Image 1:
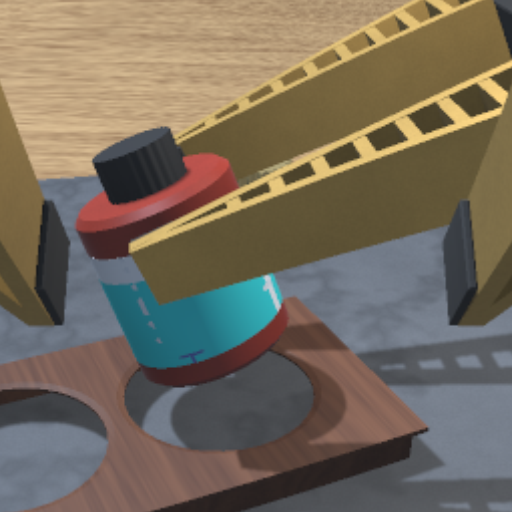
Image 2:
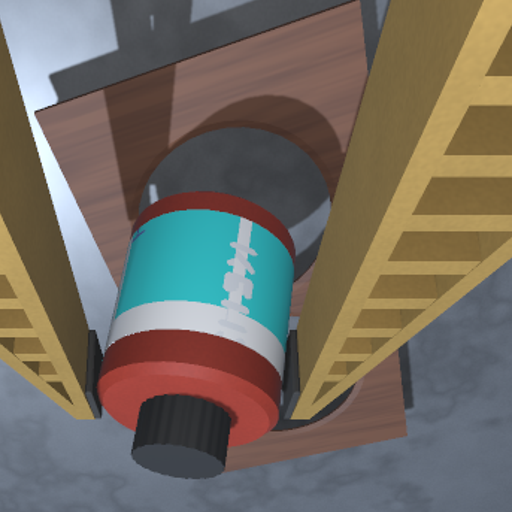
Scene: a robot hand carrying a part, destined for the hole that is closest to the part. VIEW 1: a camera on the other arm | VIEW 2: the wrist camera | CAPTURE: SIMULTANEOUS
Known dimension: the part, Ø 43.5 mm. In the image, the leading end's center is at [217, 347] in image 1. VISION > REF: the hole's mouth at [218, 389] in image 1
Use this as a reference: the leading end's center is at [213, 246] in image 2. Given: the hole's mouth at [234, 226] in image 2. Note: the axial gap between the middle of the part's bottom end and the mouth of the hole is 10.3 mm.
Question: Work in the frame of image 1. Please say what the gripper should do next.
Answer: Swing the part's rear end 20 degrees right and 7 degrees toward the camera, pivoting on its leading end. Move the part 6.0 mm toward the camera. Then guide it straight in.
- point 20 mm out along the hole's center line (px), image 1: [217, 328]
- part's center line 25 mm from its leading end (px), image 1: [183, 268]
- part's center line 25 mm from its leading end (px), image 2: [200, 326]
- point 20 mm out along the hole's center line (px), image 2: [237, 267]
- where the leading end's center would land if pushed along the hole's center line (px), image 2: [212, 225]
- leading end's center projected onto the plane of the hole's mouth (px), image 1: [217, 377]
